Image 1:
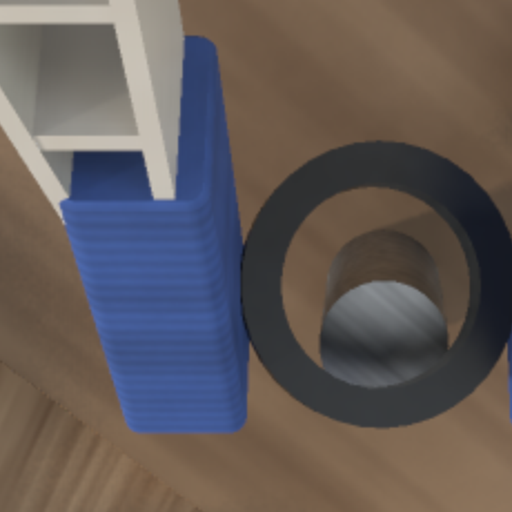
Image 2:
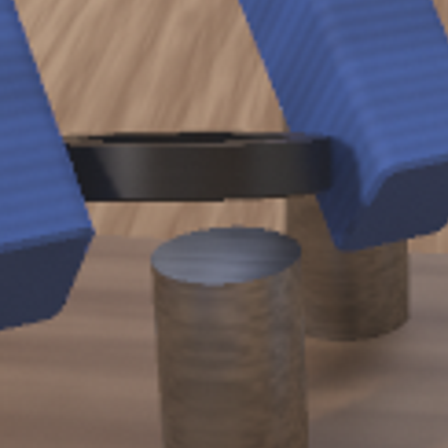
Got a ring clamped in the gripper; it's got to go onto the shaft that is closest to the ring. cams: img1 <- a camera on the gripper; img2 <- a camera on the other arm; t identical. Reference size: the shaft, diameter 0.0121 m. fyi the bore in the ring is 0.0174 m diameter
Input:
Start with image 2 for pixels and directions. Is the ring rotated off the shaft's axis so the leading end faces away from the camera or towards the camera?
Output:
Towards

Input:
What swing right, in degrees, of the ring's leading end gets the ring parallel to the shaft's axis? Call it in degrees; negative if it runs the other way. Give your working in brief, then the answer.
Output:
Leading end at (184, 191)
10 mm back along its center line: (184, 71)
If it were straight, that would be at (178, 77)
The difference has a component of 6.0 px right
At about 12.46 px/mm, that's 6.0 / 12.46 = 0.5 mm
Its rear end leans asin(0.5 / 10) = 3° that way, so its leading end points left
Final answer: 3

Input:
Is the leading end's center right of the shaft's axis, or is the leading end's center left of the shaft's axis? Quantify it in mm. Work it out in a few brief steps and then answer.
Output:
Leading end at (184, 191), shaft at (226, 254)
Gap along the axis ≈ 3.6 mm
Pushed straight on, it lands at (186, 231)
Its miss has a component of 38.5 px left
Scale that way ≈ 12.4 px/mm
Offset = 38.5 / 12.4 = 3.1 mm
Final answer: Left, 3.1 mm

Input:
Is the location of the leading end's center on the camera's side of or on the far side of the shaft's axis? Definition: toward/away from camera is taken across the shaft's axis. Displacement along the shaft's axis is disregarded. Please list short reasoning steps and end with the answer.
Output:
Image 2: leading end at (184, 191), shaft at (226, 254)
Image 1: leading end at (374, 288), shaft at (384, 345)
Let g be the gap along the axis, d the offset away from image 2's camera, and s the offset to the right in image 2
s ≈ -3.1 mm
In image 2 it looks 5.5 mm out along the axis: 0.92 g + 0.38 d = 5.5
In image 1 it looks -5.1 mm out along the axis: 0.27 g - 0.89 d + 0.36 s = -5.1
Solving: g = 3.7 mm, d = 5.6 mm
Final answer: Far side

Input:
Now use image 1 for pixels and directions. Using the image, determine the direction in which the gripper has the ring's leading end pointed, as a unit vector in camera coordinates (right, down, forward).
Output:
[-0.15, -0.19, 0.97]

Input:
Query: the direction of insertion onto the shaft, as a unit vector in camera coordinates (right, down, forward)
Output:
[0.00, -0.43, 0.90]

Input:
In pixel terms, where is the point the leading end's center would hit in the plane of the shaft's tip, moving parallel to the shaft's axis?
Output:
(374, 278)

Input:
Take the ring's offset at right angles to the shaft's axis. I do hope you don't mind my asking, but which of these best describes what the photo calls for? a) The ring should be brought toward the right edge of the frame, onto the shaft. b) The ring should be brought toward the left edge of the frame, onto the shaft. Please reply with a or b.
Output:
a

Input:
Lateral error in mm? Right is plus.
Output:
-0.9 mm

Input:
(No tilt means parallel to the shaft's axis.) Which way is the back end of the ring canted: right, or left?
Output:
It's canted right.

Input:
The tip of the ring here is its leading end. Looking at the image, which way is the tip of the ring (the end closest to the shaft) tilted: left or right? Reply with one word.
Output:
left

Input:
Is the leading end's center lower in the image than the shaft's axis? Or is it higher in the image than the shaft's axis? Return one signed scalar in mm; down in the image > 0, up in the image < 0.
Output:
-6.3
